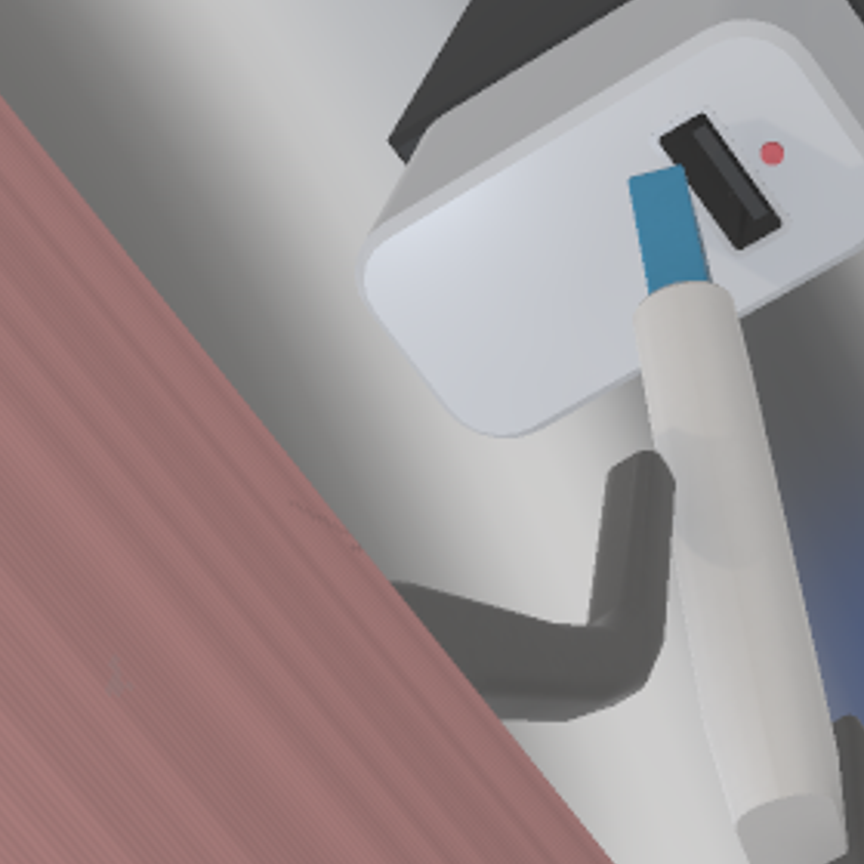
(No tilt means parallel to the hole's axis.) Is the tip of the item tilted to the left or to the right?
The tip is tilted to the left.

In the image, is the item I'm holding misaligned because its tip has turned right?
No

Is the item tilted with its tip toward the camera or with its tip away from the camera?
It's tilted 24° with its tip toward the camera.

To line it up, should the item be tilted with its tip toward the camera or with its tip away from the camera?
Tilt it 24° with its tip away from the camera.

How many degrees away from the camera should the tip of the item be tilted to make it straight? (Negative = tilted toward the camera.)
24°

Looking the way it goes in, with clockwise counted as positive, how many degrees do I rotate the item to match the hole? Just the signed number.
-24

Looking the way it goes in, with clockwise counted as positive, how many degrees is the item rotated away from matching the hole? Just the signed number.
+24

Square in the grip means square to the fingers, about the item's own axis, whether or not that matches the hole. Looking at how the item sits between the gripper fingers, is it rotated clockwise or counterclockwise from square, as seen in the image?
Clockwise

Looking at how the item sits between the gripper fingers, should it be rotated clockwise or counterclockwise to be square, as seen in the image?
Counterclockwise

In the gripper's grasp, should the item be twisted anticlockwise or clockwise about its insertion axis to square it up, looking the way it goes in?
Anticlockwise

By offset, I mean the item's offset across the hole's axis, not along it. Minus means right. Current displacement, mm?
4 mm

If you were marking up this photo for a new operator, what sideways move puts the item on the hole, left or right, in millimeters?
Right, 4 mm
